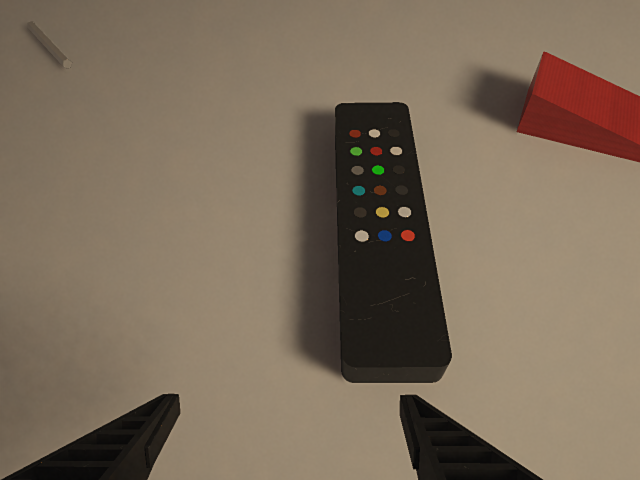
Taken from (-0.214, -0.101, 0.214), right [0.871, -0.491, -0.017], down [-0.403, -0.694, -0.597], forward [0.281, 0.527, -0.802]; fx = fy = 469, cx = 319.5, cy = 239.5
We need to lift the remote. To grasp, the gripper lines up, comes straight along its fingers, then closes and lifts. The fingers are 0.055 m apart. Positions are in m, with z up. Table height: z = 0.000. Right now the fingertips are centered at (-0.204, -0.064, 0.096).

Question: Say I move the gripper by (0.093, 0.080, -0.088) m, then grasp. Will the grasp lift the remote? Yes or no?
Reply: Yes

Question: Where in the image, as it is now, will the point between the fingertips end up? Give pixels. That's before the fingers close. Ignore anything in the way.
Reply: (384, 241)

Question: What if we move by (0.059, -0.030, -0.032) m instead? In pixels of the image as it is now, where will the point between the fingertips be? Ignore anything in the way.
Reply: (511, 425)

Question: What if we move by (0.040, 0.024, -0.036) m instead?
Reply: (362, 321)

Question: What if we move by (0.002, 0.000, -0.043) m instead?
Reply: (304, 443)

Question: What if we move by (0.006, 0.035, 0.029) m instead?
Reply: (237, 230)
